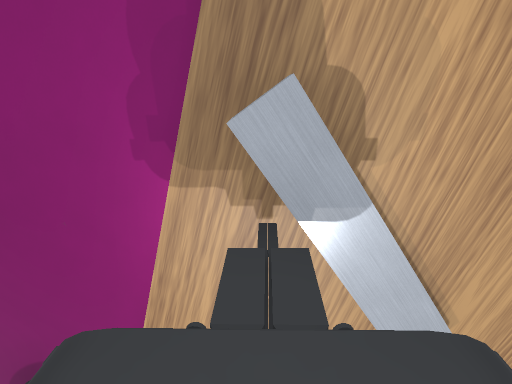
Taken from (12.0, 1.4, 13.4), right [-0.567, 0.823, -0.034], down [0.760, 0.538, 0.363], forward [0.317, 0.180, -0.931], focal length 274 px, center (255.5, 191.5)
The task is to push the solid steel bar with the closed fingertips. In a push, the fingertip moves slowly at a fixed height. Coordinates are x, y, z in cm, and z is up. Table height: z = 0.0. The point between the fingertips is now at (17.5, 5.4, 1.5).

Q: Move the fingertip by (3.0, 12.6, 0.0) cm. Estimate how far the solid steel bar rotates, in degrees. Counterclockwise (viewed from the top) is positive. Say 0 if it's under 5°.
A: 0

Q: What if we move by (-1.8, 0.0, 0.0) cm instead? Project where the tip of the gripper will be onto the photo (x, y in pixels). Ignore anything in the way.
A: (290, 207)

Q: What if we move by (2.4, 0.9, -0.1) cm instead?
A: (255, 274)

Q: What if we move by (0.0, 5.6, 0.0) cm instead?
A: (354, 288)

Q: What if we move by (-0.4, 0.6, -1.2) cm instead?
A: (281, 223)
